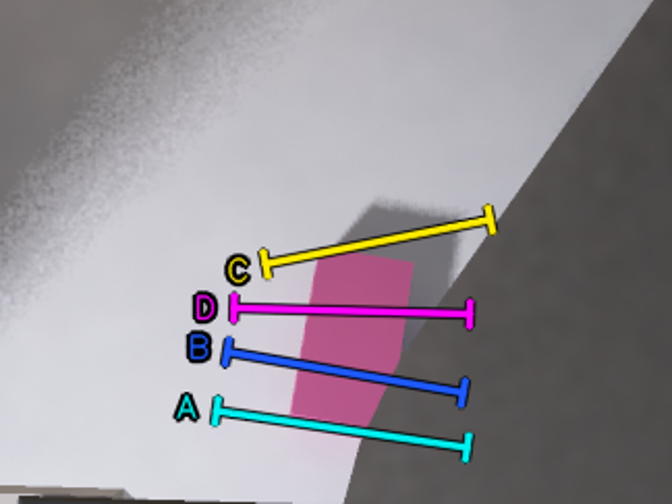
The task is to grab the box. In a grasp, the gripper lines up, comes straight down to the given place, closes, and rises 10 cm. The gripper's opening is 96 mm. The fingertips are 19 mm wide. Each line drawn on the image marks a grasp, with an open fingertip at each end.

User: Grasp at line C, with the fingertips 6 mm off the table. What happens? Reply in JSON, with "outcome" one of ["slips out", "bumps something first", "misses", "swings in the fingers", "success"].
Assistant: {"outcome": "slips out"}
